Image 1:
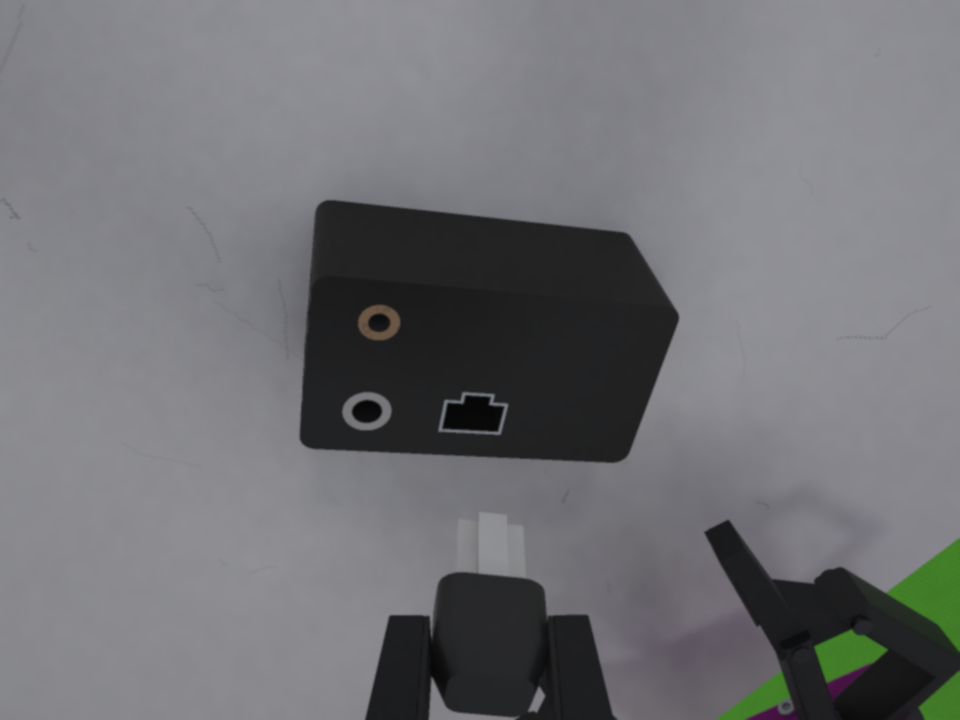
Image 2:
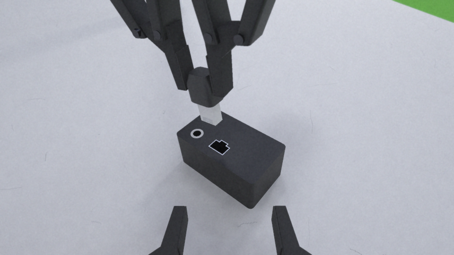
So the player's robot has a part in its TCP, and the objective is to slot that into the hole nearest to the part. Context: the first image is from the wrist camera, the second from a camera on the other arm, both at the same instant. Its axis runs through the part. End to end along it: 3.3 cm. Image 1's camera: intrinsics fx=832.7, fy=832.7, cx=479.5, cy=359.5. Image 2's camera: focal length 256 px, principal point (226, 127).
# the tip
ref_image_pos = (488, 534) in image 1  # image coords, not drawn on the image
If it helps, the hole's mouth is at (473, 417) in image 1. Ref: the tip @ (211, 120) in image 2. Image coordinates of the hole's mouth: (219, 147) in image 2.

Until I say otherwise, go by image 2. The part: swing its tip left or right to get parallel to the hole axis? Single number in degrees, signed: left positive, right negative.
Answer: 5

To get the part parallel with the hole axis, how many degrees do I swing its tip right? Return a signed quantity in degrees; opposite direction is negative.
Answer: -5

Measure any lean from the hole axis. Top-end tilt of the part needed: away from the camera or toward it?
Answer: The top end needs tilting 7° toward the camera.

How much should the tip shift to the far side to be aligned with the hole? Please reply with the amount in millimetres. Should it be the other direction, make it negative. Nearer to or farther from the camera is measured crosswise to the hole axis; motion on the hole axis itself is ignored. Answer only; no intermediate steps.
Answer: 2.6

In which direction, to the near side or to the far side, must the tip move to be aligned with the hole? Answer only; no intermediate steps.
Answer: Far side

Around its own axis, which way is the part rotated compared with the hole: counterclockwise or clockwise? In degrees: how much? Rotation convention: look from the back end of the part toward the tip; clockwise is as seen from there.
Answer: 2° counterclockwise
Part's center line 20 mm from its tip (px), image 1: (488, 624)
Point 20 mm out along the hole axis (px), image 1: (487, 485)
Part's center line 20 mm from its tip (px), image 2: (205, 92)
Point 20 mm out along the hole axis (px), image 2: (217, 126)
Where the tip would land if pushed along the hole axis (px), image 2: (215, 150)
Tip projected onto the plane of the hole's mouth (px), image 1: (468, 432)
